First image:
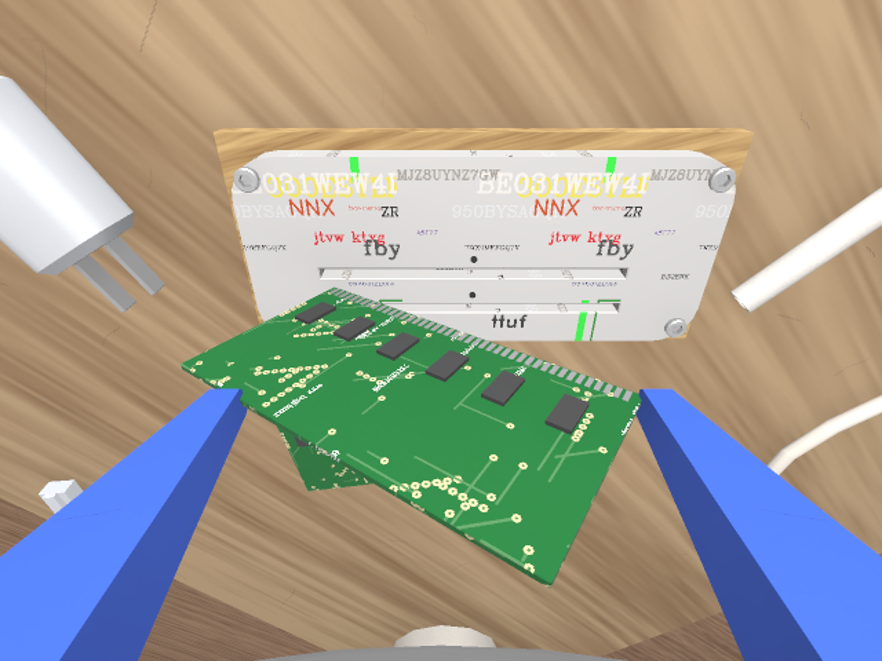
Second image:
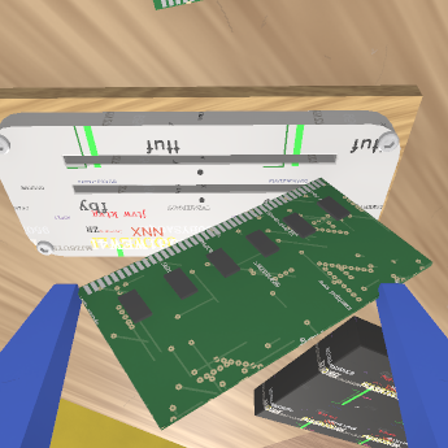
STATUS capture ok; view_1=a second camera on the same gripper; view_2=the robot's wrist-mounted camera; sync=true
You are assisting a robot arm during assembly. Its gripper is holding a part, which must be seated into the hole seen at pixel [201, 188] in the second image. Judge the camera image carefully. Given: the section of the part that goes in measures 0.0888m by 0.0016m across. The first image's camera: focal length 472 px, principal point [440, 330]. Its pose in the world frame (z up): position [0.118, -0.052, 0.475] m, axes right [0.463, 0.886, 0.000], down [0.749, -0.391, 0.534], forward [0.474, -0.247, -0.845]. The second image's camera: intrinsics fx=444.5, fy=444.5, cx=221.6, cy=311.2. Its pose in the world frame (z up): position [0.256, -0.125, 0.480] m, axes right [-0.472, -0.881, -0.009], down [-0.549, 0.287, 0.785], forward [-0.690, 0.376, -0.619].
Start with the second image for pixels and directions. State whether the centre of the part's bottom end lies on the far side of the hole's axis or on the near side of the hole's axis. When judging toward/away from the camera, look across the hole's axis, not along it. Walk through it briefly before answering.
The second image: leading end at [211, 228], hole at [201, 188]
The first image: leading end at [461, 333], hole at [473, 273]
Let g be the gap along the axis, d the offset away from the second image's camera, and s the offset to the right in the second image
s ≈ 3.9 mm
In the second image it looks 11.6 mm out along the axis: 0.59 g + 0.8 d - 0.02 s = 11.6
In the first image it looks 14.5 mm out along the axis: 0.43 g - 0.88 d - 0.21 s = 14.5
Solving: g = 26.1 mm, d = -4.7 mm
So: near side

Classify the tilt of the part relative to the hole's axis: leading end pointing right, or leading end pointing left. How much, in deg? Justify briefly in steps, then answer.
Leading end at [211, 228]
30 mm back along its center line: [270, 290]
If it were straight, that would be at [208, 304]
The difference has a component of 62.3 px right
At about 3.69 px/mm, that's 62.3 / 3.69 = 16.9 mm
Its rear end leans asin(16.9 / 30) = 34° that way, so its leading end points left
So: 34° left

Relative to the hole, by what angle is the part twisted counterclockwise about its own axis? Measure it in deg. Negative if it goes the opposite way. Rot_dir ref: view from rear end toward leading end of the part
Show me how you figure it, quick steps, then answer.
Across its leading end, its midline runs from [83, 287] to [315, 181]
Matched to the hole, that would run from [83, 287] to [315, 181]
So it's rolled about 0°
So: 0
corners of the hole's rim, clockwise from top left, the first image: [321, 269], [625, 269], [623, 278], [323, 278]
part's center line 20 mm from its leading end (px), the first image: [413, 372]
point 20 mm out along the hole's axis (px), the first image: [477, 307]
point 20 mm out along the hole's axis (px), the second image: [198, 226]
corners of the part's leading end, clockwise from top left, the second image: [82, 285], [315, 179], [315, 183], [83, 289]
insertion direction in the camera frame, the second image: [0.01, -0.79, 0.62]
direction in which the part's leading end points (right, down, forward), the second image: [-0.56, -0.66, 0.51]
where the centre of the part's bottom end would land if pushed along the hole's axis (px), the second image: [212, 178]
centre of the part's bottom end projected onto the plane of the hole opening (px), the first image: [458, 287]

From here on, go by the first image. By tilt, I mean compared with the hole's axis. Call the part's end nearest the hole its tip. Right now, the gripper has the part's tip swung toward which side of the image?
Right

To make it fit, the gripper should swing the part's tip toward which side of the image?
Left
